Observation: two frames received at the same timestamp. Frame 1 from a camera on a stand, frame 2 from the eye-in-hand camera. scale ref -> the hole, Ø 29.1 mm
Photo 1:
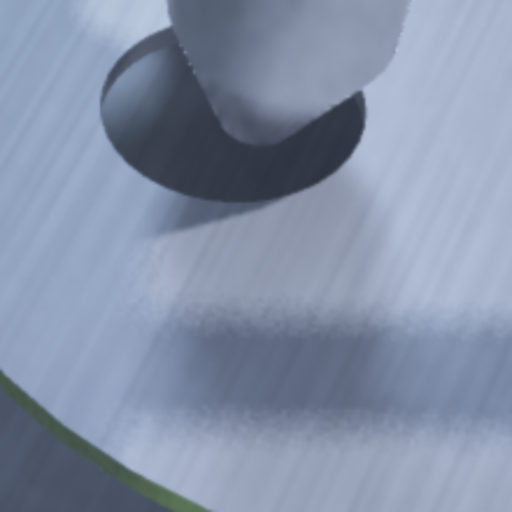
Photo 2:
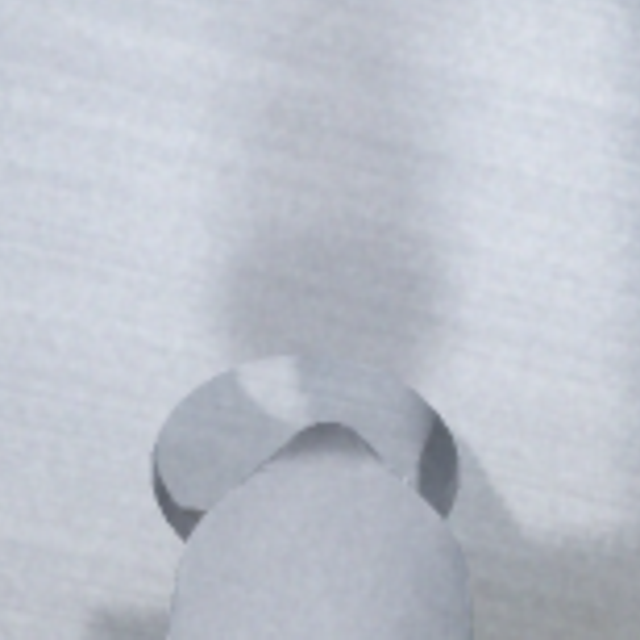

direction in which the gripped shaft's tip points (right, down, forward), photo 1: [-0.11, 0.57, 0.81]
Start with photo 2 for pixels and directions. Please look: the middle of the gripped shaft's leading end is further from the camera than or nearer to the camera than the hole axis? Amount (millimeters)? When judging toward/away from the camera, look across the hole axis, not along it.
nearer, 2.7 mm
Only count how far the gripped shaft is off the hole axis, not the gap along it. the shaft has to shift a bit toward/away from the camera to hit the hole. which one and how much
away, 2.7 mm
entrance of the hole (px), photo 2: [305, 474]
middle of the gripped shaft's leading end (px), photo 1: [255, 118]
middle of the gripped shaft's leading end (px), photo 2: [328, 460]
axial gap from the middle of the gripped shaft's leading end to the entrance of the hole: 0.7 mm
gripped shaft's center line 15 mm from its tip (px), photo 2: [322, 594]
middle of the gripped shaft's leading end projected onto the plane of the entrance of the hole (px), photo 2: [328, 454]
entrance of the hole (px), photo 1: [232, 107]
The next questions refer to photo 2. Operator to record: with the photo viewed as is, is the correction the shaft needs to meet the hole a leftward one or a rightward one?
Leftward
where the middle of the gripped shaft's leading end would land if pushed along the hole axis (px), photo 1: [255, 122]
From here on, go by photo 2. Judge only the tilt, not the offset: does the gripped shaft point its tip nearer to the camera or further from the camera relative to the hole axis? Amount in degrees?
further, 8°
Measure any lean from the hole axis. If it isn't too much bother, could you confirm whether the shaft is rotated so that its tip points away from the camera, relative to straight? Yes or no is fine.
Yes
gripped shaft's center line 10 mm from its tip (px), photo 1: [274, 50]
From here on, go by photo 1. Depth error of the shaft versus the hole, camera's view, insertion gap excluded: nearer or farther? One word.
nearer
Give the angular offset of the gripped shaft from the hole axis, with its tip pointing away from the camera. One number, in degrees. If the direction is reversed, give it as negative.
0
